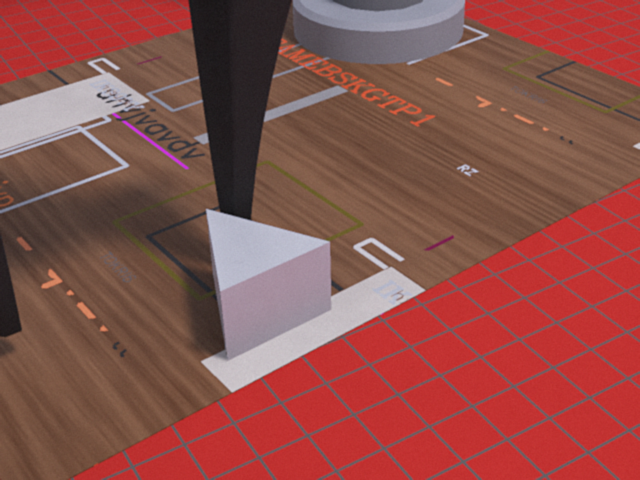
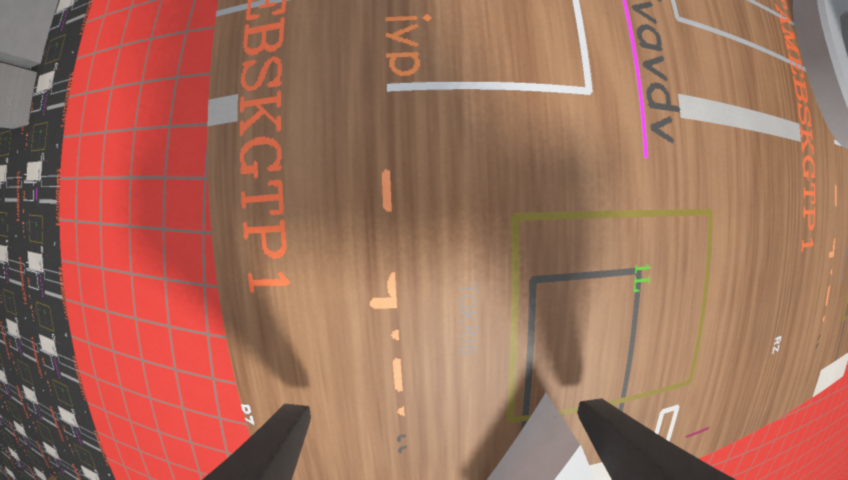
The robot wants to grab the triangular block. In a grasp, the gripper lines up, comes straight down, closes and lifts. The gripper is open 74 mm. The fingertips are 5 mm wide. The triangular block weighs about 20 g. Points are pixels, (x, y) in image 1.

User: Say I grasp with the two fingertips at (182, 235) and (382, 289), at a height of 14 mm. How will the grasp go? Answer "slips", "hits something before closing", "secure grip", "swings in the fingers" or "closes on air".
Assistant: secure grip
